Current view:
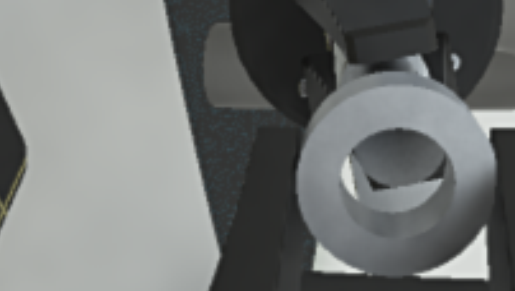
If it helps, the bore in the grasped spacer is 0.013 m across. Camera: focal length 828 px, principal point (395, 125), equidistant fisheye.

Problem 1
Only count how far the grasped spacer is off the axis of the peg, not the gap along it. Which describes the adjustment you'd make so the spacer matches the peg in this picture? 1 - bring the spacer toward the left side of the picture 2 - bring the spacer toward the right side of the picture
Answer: 2

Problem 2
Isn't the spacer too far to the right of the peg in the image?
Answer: No
